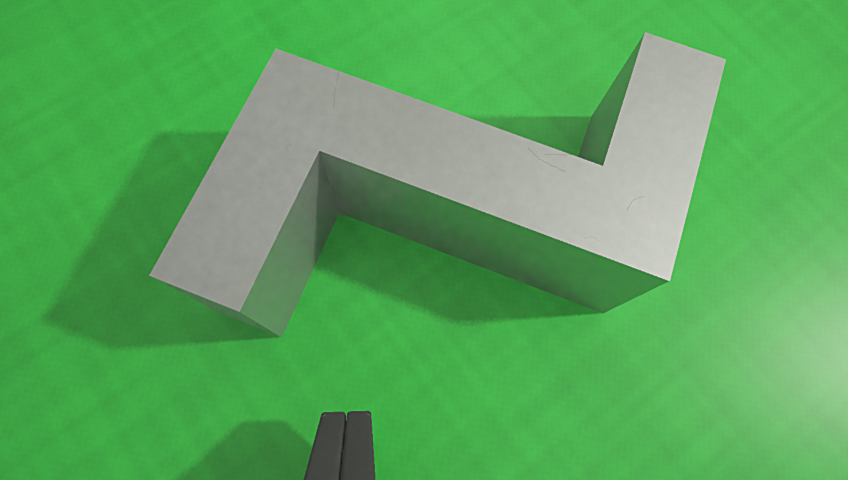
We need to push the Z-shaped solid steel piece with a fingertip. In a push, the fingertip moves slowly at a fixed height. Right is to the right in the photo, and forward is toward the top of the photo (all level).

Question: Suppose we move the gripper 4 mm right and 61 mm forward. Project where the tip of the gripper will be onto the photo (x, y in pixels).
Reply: (379, 150)

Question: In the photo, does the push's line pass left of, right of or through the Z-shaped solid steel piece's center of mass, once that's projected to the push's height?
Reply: Left of it

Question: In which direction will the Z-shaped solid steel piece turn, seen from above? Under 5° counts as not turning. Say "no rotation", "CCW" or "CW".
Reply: CW
